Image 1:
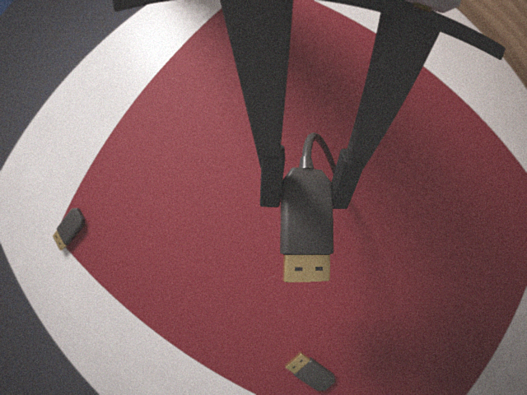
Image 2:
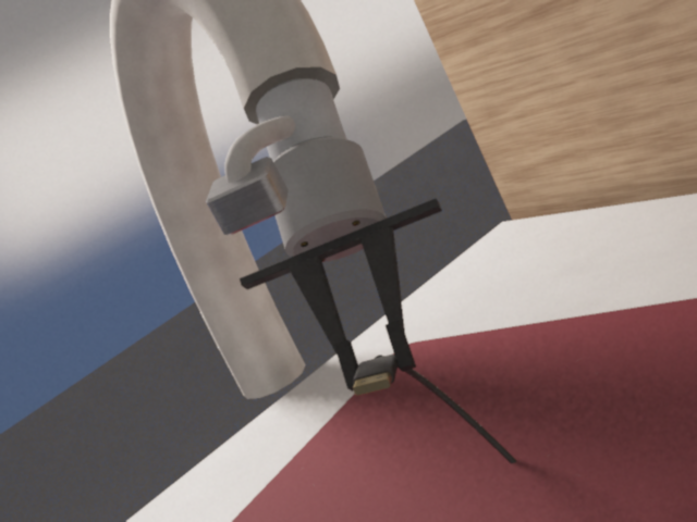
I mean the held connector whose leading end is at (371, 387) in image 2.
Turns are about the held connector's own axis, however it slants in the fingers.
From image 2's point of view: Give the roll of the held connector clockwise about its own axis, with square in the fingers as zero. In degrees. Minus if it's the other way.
7
